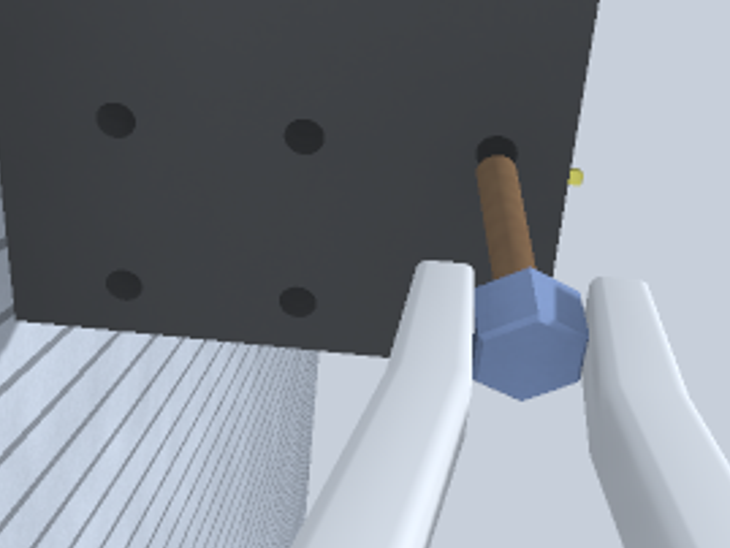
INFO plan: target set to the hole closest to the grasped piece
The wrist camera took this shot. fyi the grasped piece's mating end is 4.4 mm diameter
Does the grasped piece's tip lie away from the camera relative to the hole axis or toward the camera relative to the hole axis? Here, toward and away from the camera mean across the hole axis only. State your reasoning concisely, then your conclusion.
Leading end at [496, 171], hole at [496, 153]
Gap along the axis ≈ 2.3 mm
Pushed straight in, it lands at [495, 160]
Its miss has a component of 7.0 px away from the camera
Scale that way ≈ 7.66 px/mm
Offset = 7.0 / 7.66 = 0.9 mm
Answer: Away

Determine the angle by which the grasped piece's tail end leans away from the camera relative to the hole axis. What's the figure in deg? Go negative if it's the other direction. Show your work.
If it were straight, the grasped piece would be seen about 31° from end-on
It's seen about 39° from end-on
Its tail end leans 39 - 31 = 8° away from the camera, so its leading end points toward the camera
Answer: 8

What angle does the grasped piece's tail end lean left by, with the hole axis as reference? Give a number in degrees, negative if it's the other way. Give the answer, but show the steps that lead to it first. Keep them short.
Leading end at [496, 171]
20 mm back along its center line: [518, 295]
If it were straight, that would be at [497, 274]
The difference has a component of 20.8 px right
At about 10.16 px/mm, that's 20.8 / 10.16 = 2.0 mm
Its tail end leans asin(2.0 / 20) = 6° that way, so its leading end points left
Answer: -6

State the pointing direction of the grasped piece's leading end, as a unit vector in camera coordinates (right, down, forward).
[-0.01, -0.64, 0.77]
